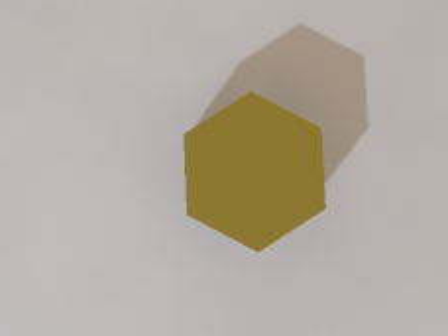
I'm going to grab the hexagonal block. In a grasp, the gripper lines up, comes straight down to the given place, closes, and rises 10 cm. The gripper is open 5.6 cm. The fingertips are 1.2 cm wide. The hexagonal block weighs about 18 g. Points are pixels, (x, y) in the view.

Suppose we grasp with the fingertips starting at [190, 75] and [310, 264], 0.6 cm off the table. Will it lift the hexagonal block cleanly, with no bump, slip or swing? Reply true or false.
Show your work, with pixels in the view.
Way in: clear.
The fingers overlap it by 1.7 cm from their tips.
Width at the pads: 3.1 cm
Once gripped, the pads press on it head-on.
Weight: about 18 g
Center of mass: [252, 168], 0.1 cm horizontally from the middle of where it's gripped
The pads can hold that.
Answer: true
